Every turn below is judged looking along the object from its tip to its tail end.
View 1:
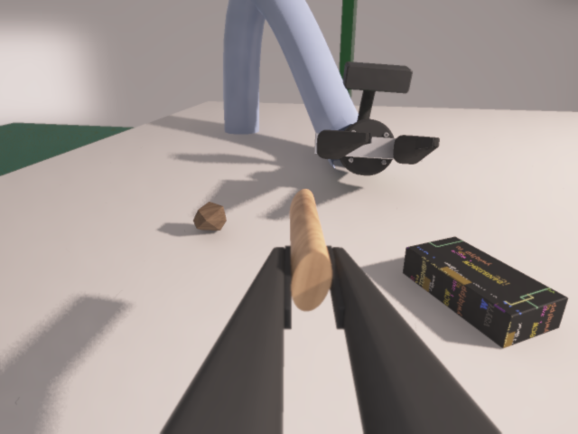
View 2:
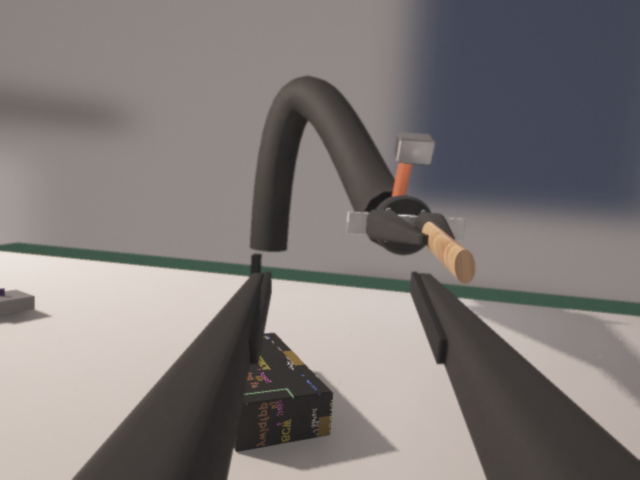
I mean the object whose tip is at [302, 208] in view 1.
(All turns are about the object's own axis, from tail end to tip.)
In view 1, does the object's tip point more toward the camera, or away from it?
Away
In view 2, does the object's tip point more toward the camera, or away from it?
Toward
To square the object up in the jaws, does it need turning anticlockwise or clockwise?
Clockwise
